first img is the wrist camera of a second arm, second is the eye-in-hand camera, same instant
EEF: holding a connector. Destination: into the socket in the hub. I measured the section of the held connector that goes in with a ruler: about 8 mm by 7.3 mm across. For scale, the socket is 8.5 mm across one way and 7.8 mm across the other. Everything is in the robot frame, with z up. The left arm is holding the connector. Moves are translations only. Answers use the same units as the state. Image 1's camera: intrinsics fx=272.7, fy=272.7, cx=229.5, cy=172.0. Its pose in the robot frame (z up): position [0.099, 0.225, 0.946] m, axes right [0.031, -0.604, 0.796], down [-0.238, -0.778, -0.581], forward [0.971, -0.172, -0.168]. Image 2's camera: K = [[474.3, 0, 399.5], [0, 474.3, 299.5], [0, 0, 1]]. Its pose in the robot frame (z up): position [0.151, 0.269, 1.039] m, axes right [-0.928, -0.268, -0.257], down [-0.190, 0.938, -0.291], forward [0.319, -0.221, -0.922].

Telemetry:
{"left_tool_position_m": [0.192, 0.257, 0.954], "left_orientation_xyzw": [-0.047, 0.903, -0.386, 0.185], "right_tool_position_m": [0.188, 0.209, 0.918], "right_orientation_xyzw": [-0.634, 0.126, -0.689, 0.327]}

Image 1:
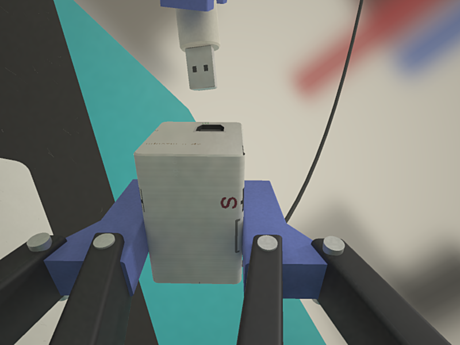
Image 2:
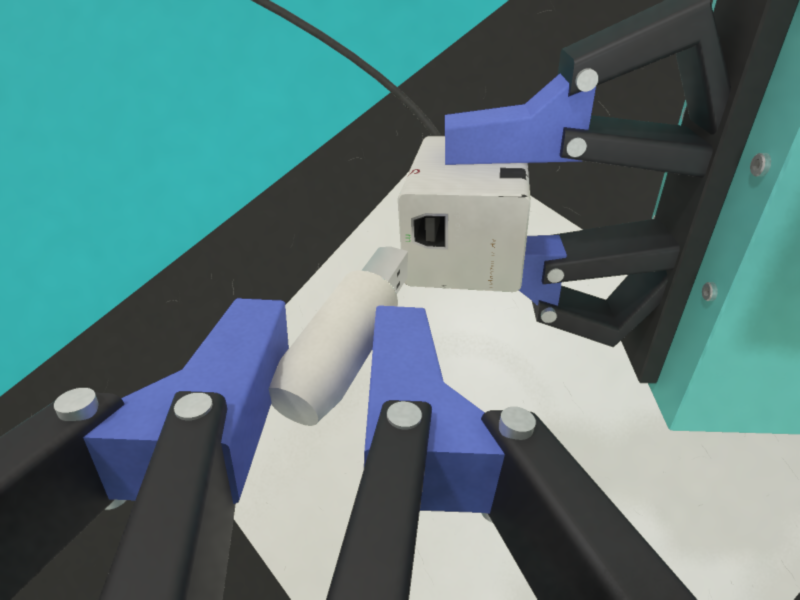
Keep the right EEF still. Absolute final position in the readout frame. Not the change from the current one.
[0.188, 0.209, 0.918]
